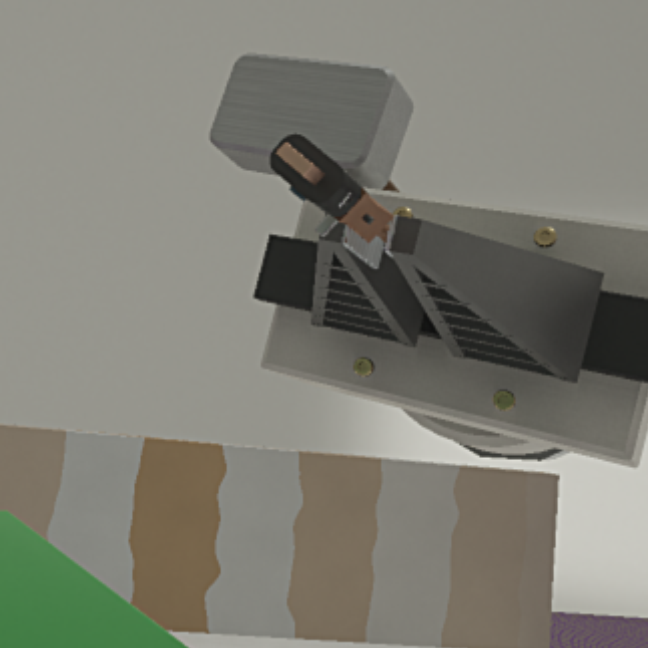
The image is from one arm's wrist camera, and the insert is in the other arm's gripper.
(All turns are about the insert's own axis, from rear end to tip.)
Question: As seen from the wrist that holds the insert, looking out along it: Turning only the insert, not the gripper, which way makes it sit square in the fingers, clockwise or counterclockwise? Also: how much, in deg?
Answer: clockwise, 30.3 degrees
